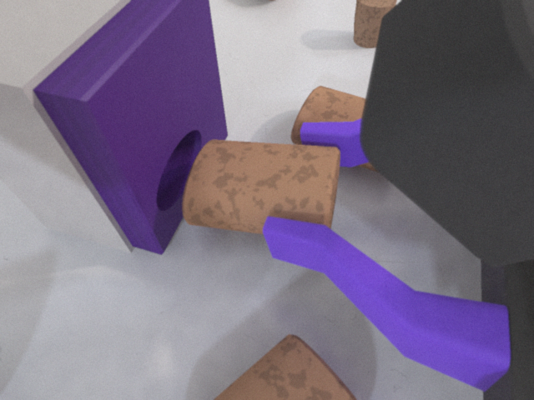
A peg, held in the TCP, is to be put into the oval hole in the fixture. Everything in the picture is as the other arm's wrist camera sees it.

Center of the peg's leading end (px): (200, 180)
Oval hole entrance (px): (181, 168)
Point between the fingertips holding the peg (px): (289, 186)
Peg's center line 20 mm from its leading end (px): (254, 185)
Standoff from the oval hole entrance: 9.0 mm
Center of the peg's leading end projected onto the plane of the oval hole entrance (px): (178, 174)
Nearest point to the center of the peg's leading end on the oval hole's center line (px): (203, 174)
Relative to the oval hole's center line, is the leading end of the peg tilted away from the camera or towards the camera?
Away
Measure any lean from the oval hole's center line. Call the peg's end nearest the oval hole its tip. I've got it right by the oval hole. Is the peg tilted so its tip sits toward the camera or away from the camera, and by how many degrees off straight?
Tip away from the camera, 3°
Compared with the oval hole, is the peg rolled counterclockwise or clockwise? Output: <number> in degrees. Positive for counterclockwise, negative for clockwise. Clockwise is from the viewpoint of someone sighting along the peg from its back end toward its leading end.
0
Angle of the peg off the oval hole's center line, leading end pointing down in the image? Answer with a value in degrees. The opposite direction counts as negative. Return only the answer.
8
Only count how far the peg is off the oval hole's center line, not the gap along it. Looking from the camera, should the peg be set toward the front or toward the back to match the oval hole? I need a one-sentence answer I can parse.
It should be set toward the back.
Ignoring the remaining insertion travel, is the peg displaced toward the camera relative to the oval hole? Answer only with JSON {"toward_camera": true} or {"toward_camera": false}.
{"toward_camera": true}
